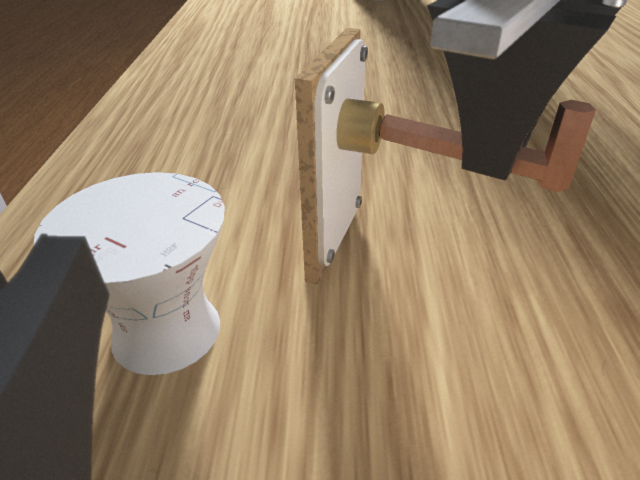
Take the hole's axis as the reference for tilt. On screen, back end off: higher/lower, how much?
Lower, 6°
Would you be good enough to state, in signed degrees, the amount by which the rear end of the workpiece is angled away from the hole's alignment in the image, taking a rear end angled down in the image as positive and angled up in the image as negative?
+6°
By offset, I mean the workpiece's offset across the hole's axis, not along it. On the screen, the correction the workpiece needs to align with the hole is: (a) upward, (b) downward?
(b) downward
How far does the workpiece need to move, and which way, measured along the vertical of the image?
1.0 mm toward the bottom
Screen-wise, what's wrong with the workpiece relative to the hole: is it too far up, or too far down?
It's too far up on the screen.
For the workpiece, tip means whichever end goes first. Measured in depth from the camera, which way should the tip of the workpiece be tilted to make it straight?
Toward the camera
